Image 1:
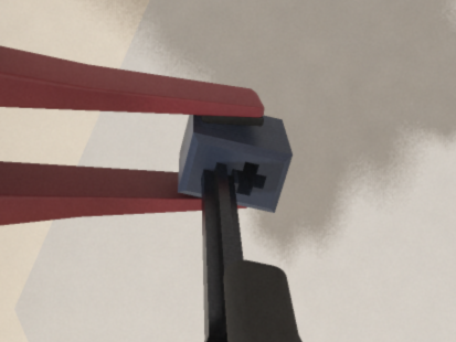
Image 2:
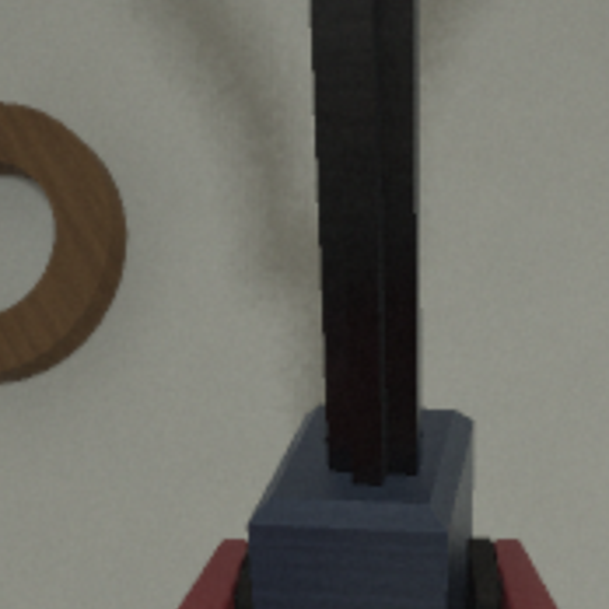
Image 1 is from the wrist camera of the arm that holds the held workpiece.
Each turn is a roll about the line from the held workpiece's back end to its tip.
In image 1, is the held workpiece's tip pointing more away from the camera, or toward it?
Away
